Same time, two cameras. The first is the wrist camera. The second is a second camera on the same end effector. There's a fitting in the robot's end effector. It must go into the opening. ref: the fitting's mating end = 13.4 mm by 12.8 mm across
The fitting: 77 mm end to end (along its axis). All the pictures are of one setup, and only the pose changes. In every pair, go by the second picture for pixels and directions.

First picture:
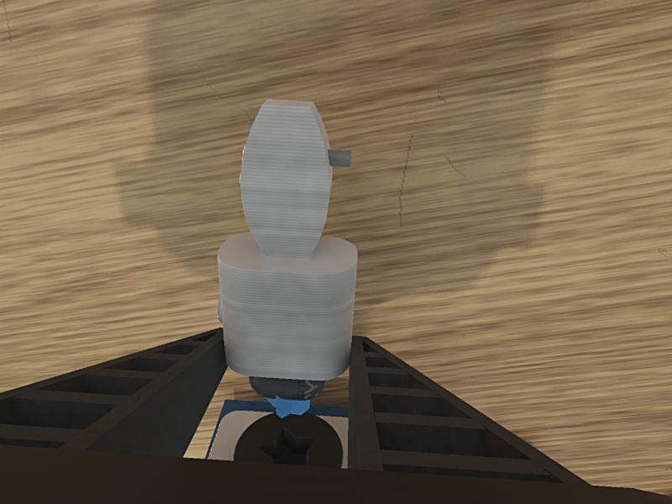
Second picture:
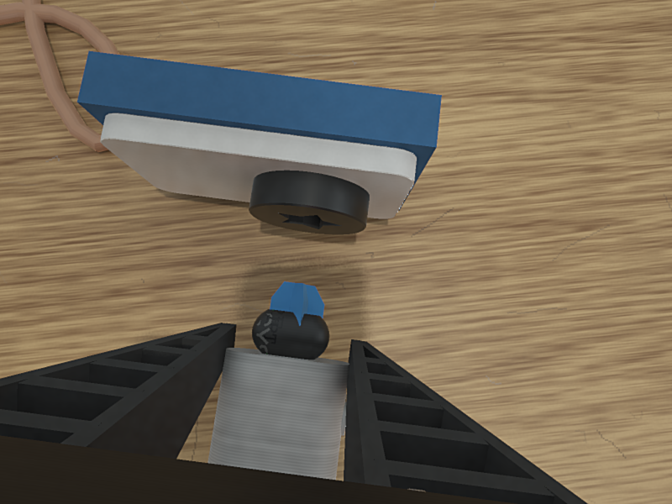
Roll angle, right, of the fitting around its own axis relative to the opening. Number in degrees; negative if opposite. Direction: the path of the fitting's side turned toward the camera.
0

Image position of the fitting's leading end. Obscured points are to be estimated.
(298, 284)

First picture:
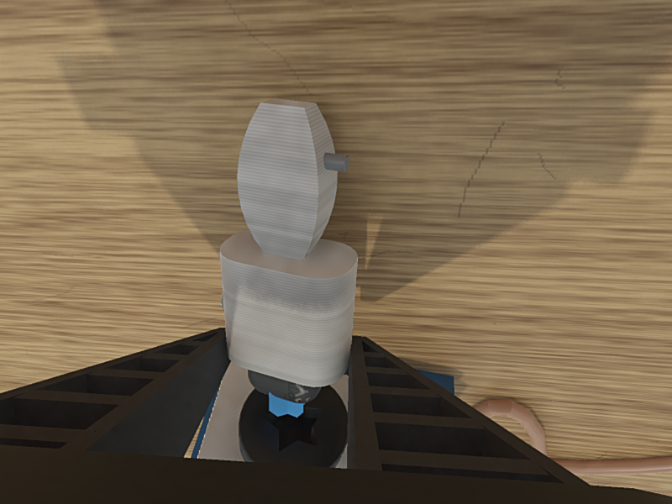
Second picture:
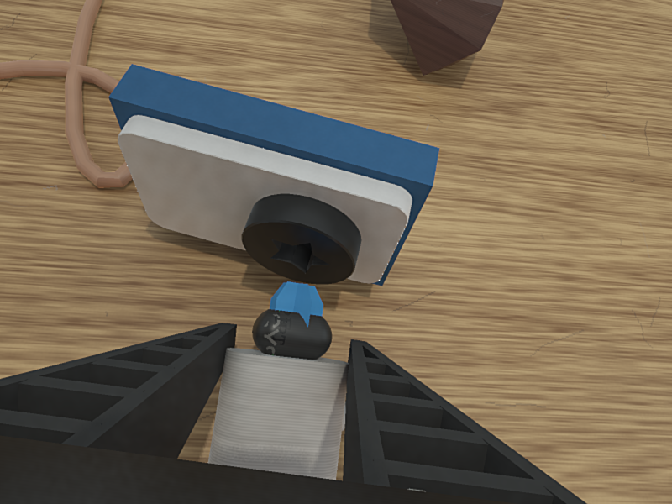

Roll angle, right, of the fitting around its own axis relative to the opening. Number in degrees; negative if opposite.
14

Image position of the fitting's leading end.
(298, 284)
